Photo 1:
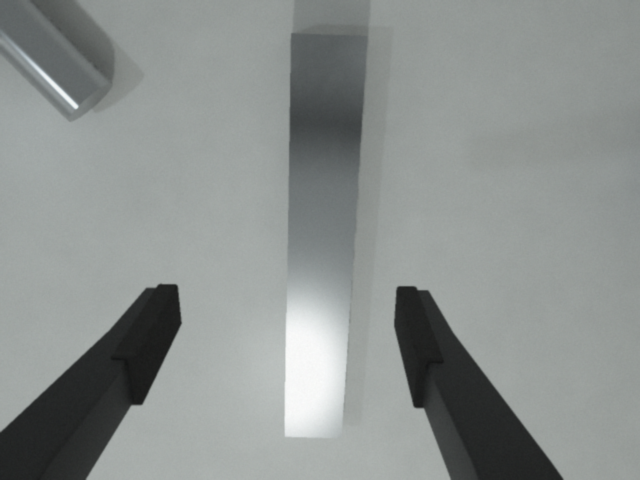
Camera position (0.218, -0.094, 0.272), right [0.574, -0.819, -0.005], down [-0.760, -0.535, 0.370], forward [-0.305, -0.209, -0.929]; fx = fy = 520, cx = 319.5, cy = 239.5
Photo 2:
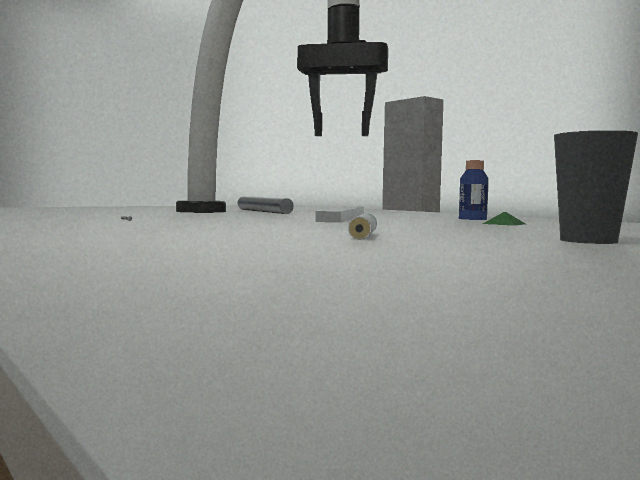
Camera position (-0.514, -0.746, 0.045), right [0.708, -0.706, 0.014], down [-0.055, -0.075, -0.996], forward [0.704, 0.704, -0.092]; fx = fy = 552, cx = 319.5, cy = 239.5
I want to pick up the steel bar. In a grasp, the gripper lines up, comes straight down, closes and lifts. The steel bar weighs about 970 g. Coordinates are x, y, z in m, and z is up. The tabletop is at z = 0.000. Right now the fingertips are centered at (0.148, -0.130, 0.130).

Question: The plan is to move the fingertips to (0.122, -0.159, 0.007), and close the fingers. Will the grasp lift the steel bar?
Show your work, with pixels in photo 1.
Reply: Open fingertips: (259, 256) and (378, 257)
Their height above the table: 0.007 m
Way in: clear.
The fingers overlap it by 0.008 m from their tips.
Width at the pads: 0.035 m
Once gripped, the pads press on it head-on.
Weight: about 970 g
Center of mass: (320, 261), 0.003 m horizontally from the middle of where it's gripped
The pads can hold that.
Answer: Yes.

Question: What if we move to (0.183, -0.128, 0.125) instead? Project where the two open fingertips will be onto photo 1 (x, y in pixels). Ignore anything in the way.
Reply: (239, 206) and (462, 208)

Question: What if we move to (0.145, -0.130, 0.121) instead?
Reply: (183, 296) and (386, 298)
